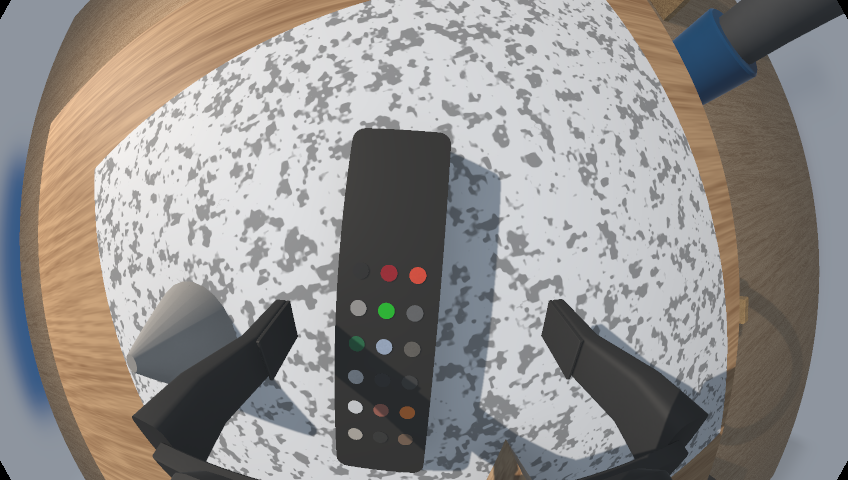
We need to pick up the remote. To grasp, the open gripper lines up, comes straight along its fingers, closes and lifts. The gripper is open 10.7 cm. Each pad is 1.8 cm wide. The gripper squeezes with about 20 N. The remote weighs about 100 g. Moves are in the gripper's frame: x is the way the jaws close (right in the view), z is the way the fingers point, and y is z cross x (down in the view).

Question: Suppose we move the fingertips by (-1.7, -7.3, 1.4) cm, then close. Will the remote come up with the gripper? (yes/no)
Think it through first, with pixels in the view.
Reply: Open fingertips: (252, 145) and (512, 137)
Their height above the table: 3.4 cm
Way in: clear.
Between the pads: nothing. They close 1.5 cm short of it.
Answer: no

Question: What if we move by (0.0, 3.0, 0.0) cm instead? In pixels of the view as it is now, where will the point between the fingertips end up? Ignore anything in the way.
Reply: (419, 376)

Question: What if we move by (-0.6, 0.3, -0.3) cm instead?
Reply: (403, 333)

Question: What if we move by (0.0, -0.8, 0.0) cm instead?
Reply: (419, 306)
